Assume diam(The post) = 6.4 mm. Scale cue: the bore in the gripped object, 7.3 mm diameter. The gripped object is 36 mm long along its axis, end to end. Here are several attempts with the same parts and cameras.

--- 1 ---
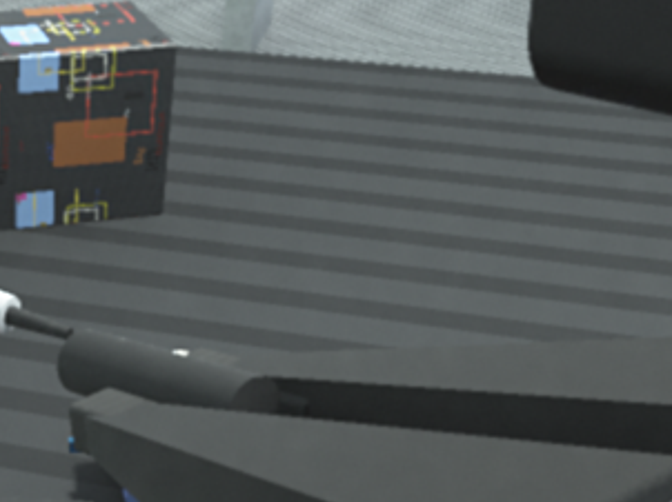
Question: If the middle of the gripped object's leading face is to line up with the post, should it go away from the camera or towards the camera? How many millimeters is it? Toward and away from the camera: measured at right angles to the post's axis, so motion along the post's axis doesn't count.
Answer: towards, 3.0 mm

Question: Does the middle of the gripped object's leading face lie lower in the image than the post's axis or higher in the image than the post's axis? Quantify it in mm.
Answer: lower, 3.3 mm

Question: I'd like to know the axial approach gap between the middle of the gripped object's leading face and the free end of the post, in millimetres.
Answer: 1.9 mm

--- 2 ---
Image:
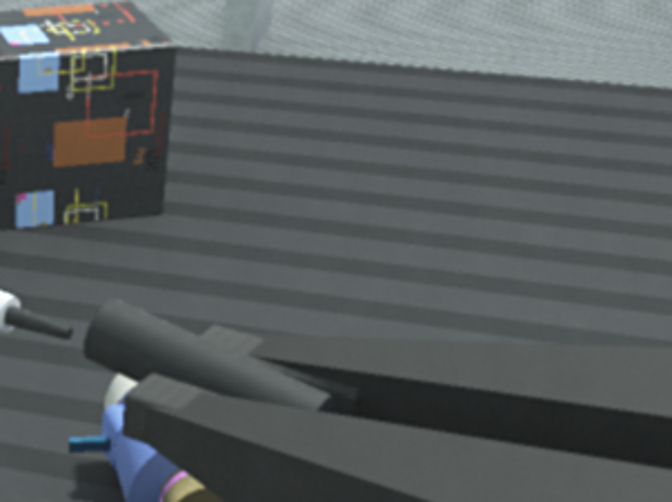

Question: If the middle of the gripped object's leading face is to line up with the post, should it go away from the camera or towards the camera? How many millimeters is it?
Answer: towards, 3.3 mm

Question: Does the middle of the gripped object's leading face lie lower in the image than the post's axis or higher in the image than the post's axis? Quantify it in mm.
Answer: higher, 2.2 mm

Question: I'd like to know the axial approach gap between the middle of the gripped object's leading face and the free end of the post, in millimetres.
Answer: 2.9 mm

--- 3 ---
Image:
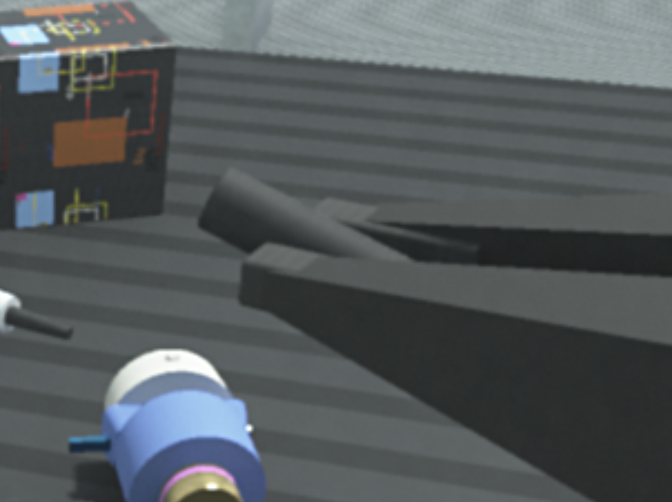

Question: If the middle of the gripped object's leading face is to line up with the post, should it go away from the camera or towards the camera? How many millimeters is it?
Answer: towards, 12.7 mm

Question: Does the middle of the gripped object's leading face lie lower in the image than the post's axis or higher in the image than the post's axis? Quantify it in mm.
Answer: higher, 25.3 mm

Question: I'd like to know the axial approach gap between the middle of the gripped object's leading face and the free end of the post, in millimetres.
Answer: 10.1 mm

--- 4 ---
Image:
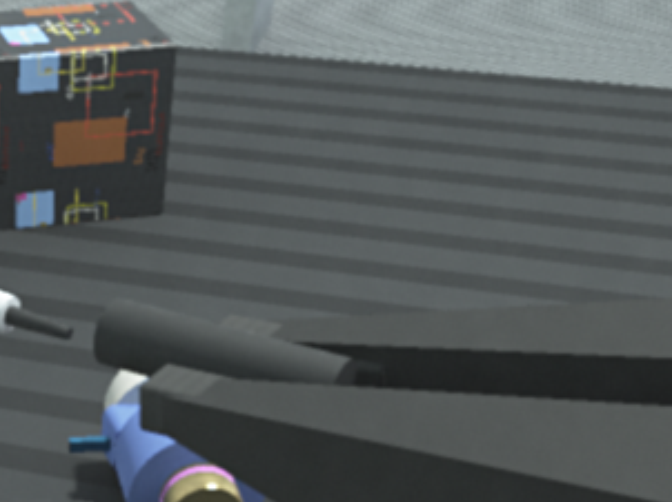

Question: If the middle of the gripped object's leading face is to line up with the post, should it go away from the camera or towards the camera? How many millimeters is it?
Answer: away, 1.1 mm

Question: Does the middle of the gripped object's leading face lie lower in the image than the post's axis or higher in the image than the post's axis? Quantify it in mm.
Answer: higher, 2.2 mm

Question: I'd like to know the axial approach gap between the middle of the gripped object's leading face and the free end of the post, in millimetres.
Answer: 6.7 mm

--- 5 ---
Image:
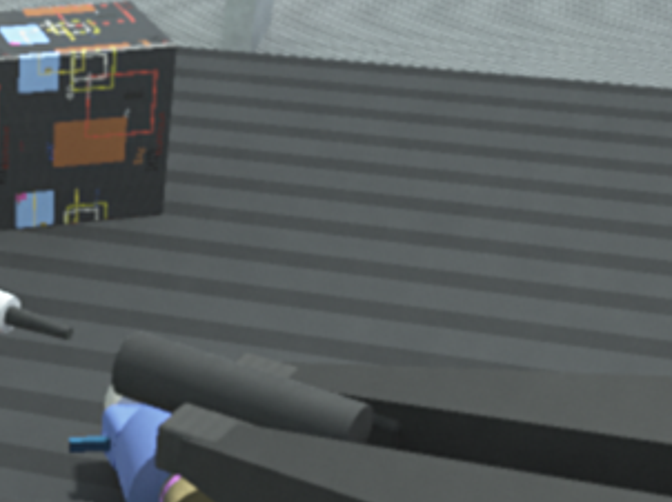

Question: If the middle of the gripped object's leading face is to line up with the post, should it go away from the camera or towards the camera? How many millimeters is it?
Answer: towards, 0.9 mm

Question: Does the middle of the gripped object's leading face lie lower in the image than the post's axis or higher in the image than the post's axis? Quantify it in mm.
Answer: lower, 1.4 mm

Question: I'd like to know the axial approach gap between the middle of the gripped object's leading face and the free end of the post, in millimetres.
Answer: 10.4 mm

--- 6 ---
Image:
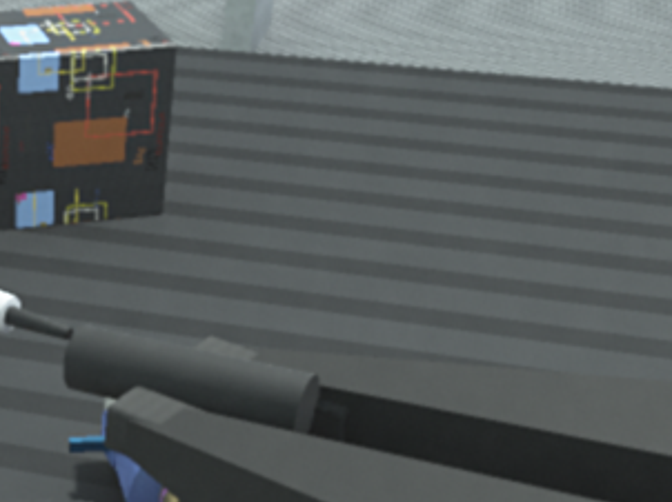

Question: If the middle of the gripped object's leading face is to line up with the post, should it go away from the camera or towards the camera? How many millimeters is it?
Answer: towards, 1.8 mm

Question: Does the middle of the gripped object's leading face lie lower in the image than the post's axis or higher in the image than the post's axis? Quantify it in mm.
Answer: lower, 2.9 mm

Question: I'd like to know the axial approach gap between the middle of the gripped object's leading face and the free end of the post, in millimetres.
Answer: 1.5 mm

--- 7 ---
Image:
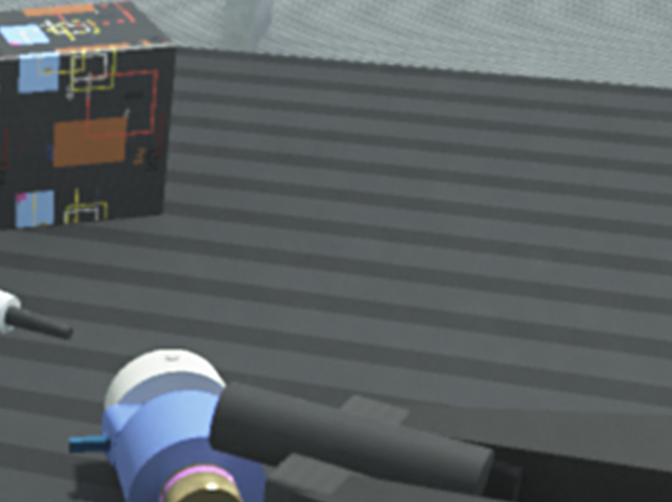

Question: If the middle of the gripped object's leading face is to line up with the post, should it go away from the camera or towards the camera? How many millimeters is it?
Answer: away, 0.6 mm

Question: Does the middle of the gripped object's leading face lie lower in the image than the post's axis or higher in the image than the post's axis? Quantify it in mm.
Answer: lower, 4.4 mm

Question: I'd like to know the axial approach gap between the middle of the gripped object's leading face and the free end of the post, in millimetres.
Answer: 27.6 mm

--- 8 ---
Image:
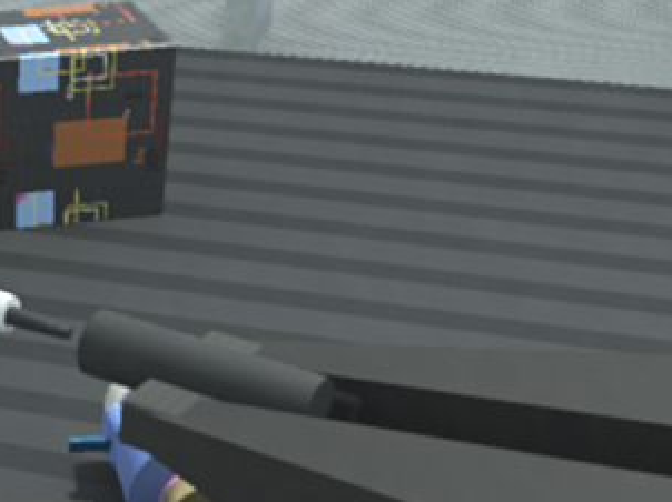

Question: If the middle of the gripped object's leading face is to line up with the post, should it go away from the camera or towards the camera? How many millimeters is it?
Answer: 0.0 mm

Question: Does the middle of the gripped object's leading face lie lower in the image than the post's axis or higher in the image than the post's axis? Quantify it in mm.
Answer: 0.0 mm

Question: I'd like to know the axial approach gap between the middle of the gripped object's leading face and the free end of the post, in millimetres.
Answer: 4.3 mm
